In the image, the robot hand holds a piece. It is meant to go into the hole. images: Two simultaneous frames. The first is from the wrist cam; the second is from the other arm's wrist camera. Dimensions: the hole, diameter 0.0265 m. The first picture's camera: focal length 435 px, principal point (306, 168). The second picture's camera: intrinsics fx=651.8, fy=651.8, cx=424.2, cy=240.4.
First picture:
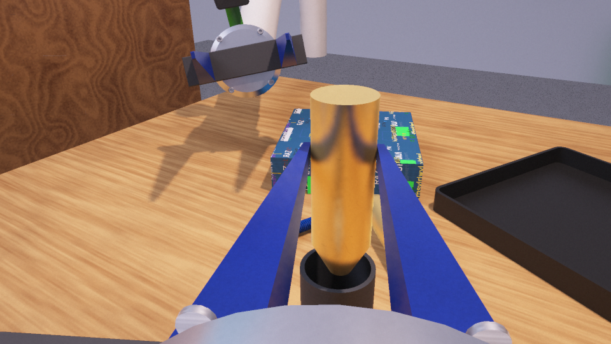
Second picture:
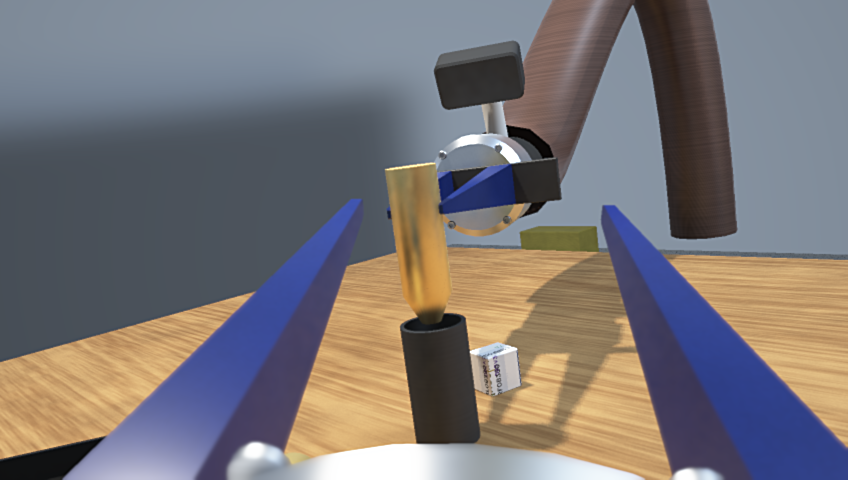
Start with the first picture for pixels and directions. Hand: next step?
It's lined up and straight, so guide it straight in.
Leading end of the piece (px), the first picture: (340, 268)
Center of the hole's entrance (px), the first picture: (337, 266)
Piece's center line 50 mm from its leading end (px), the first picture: (343, 152)
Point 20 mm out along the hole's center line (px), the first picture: (338, 224)
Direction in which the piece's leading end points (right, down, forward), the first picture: [0.01, 0.90, 0.44]
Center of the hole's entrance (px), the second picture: (432, 322)
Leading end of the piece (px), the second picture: (431, 321)
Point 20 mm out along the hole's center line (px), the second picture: (426, 279)
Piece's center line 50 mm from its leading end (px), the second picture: (416, 213)
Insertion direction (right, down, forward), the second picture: [0.13, 0.98, 0.14]
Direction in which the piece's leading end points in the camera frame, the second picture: [0.13, 0.98, 0.14]
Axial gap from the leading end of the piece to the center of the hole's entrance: 0 mm
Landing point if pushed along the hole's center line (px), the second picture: (431, 321)
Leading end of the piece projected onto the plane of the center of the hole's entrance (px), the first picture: (340, 268)
